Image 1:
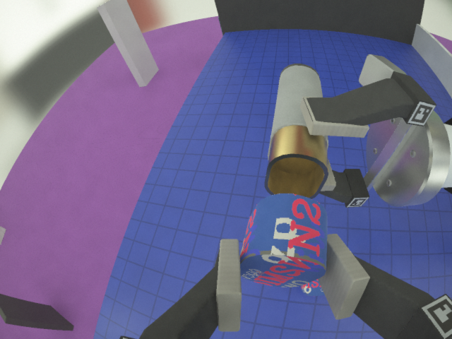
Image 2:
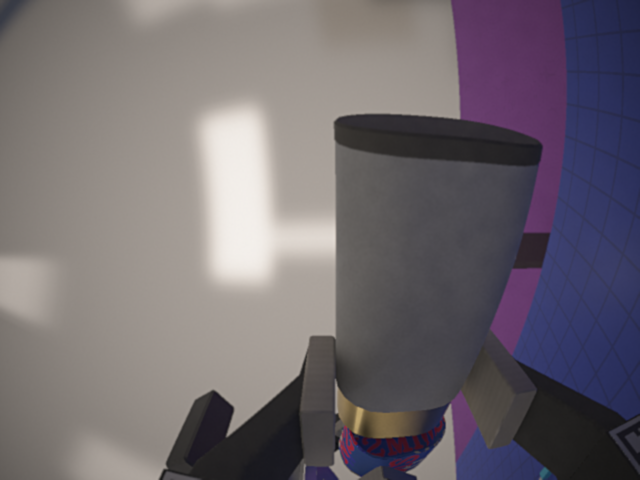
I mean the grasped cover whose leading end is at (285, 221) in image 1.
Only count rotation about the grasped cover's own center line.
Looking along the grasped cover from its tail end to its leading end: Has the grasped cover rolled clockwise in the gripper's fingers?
yes
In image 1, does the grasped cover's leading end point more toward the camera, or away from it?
away
